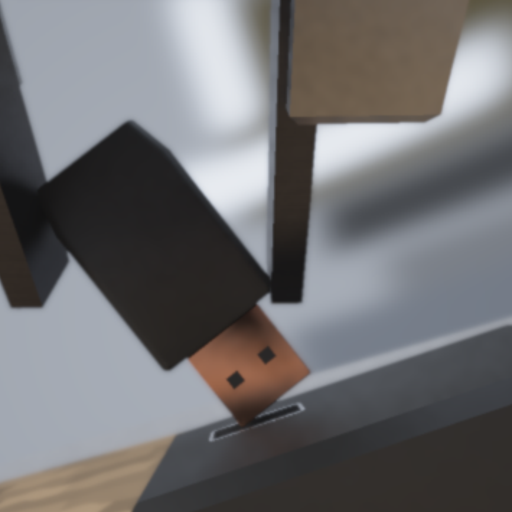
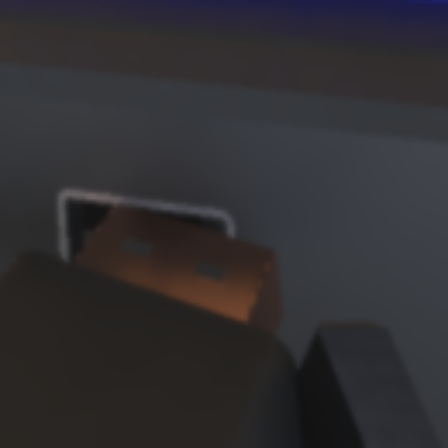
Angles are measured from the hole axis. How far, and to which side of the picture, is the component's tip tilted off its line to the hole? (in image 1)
20° to the right
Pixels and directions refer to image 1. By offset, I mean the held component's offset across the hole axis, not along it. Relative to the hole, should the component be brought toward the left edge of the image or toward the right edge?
It should be brought toward the left edge.
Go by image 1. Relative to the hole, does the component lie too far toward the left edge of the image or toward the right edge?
It lies too far toward the right edge.
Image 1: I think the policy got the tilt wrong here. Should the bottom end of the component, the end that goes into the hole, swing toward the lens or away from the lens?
toward
